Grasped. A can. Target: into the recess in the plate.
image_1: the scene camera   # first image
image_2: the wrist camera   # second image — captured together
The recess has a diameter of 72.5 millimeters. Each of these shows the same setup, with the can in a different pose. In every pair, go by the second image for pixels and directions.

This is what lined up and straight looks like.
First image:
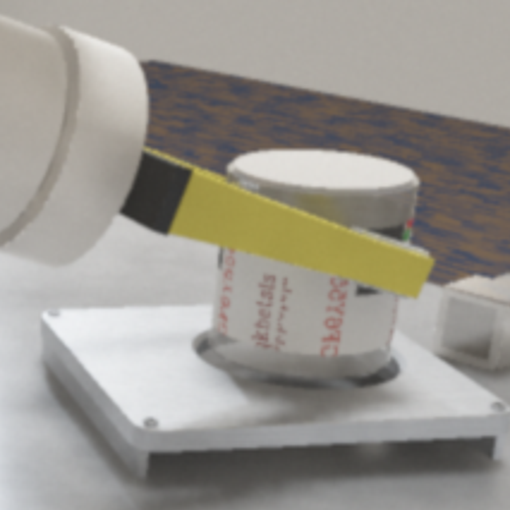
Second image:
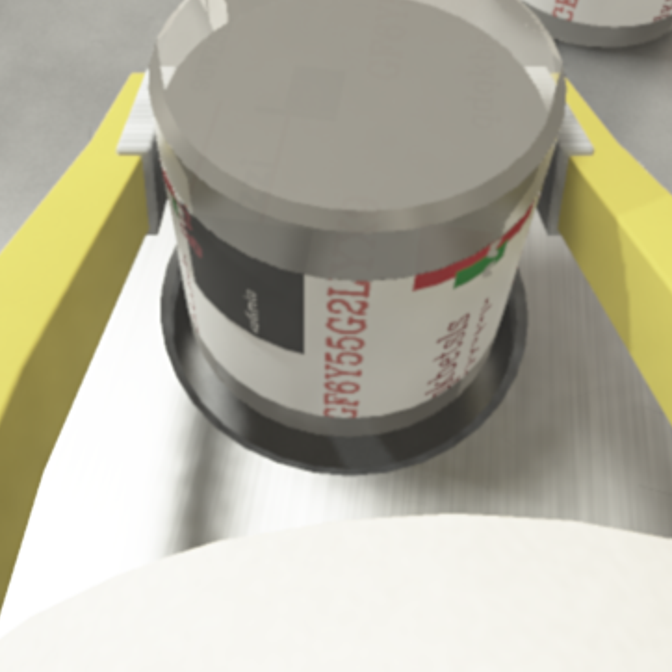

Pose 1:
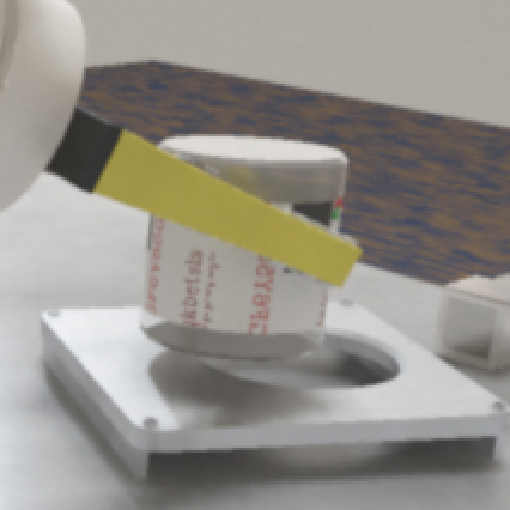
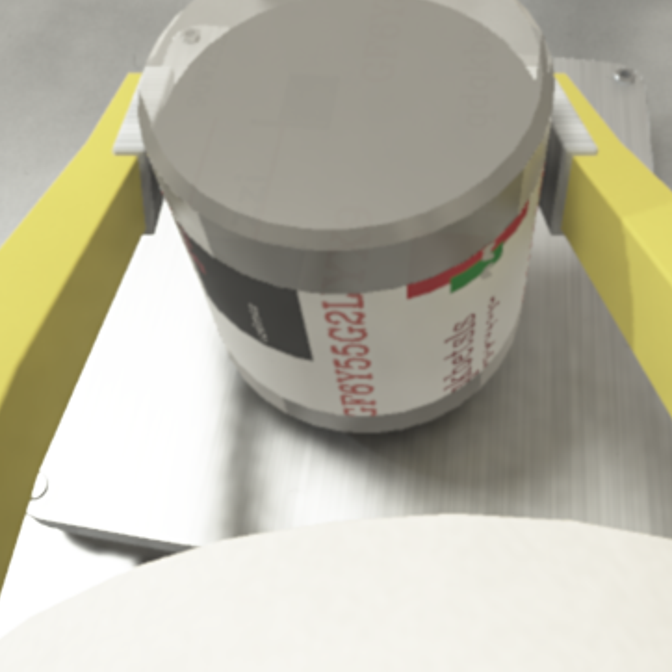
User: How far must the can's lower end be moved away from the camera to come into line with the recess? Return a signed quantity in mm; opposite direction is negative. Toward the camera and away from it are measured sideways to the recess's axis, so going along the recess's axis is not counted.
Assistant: 28.8
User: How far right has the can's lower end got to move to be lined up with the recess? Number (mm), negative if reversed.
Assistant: -0.3
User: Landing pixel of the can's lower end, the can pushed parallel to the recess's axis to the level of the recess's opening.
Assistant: (365, 301)
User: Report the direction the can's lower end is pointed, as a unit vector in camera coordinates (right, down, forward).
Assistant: [0.11, 0.65, 0.75]

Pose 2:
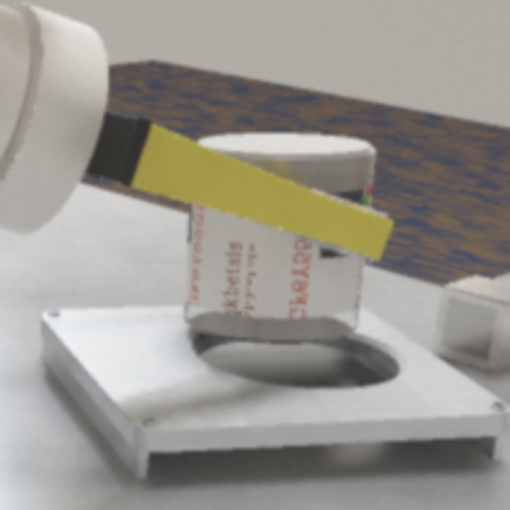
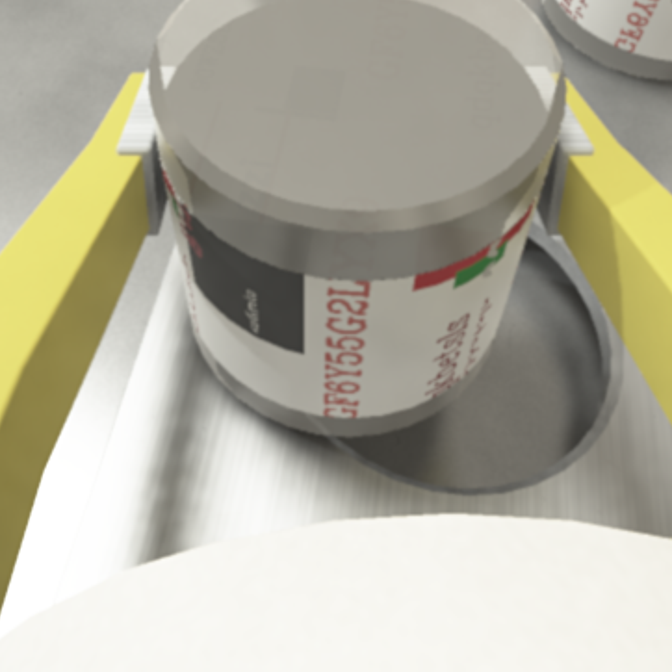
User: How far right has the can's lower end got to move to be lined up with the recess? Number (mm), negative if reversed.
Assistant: 21.3
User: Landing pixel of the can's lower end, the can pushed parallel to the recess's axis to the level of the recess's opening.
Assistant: (341, 299)
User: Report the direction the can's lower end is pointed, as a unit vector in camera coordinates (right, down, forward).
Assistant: [0.00, 0.69, 0.73]

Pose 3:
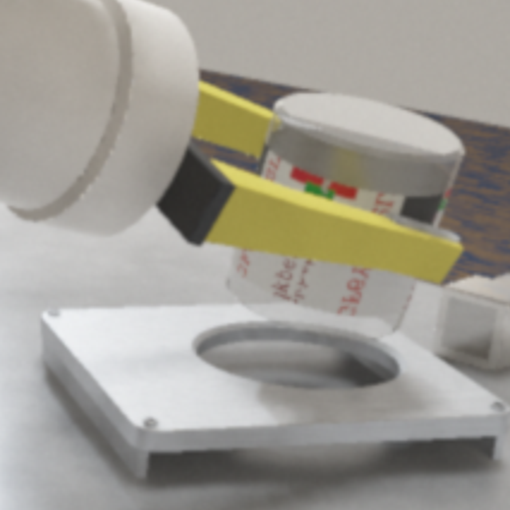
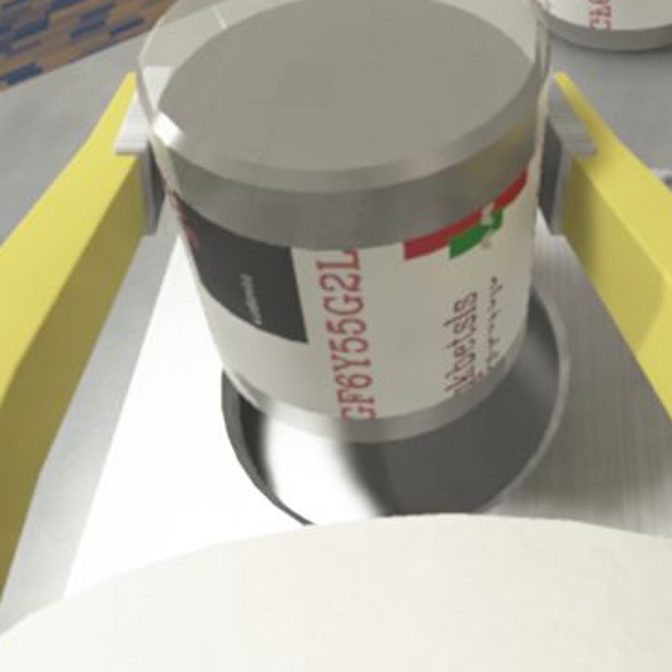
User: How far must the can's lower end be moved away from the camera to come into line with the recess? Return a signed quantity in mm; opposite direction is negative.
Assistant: -2.7
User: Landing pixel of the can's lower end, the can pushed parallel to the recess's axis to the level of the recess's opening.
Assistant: (384, 344)
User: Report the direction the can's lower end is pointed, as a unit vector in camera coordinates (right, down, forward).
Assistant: [0.11, 0.75, 0.65]

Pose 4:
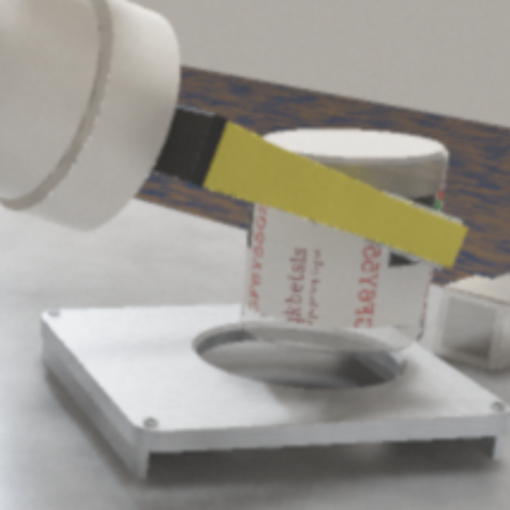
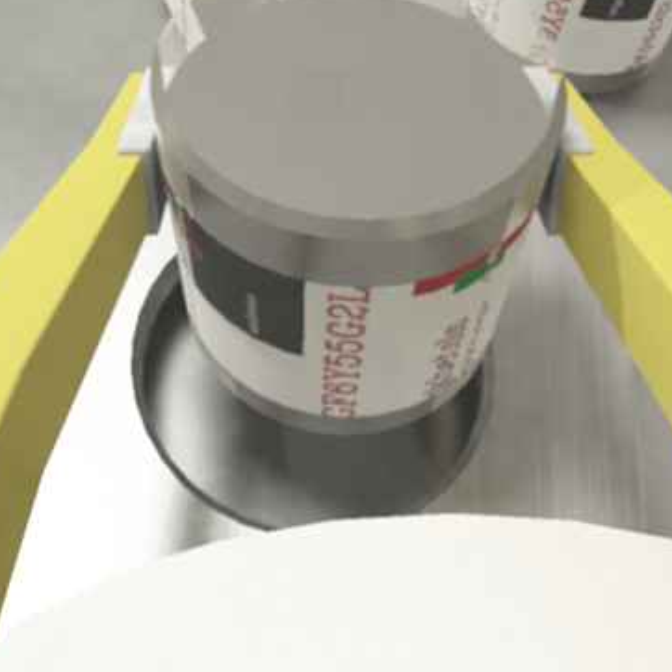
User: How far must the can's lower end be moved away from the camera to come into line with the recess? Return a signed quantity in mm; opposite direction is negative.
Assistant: -9.4
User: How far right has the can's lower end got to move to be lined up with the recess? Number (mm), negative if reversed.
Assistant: -3.6
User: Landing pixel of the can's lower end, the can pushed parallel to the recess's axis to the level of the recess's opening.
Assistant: (336, 309)
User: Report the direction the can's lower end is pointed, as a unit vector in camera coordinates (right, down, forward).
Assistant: [-0.01, 0.67, 0.74]

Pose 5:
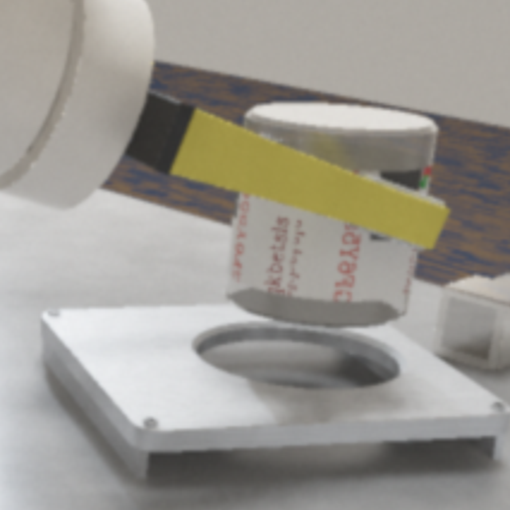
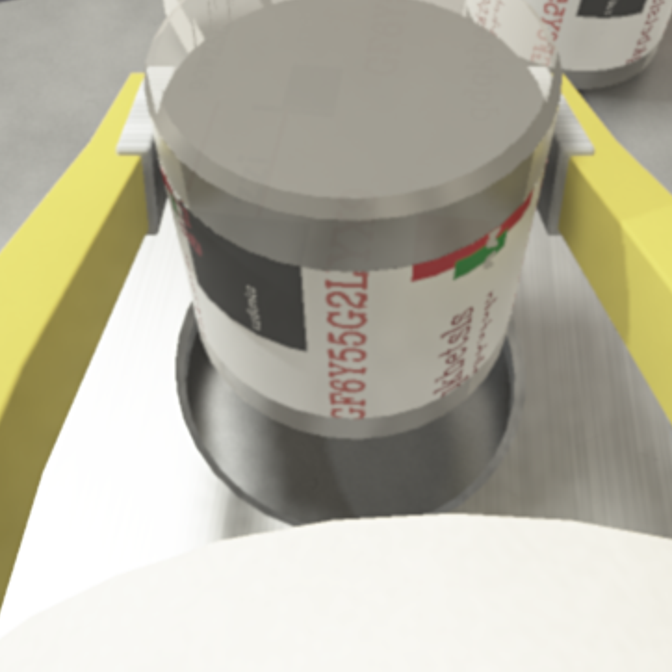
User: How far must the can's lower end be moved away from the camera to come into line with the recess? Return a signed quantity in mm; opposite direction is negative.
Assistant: -4.0
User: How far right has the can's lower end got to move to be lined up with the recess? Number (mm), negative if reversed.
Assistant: 0.5
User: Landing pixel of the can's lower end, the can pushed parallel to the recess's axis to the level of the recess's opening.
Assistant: (348, 336)
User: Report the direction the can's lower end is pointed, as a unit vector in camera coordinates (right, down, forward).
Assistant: [0.04, 0.71, 0.70]
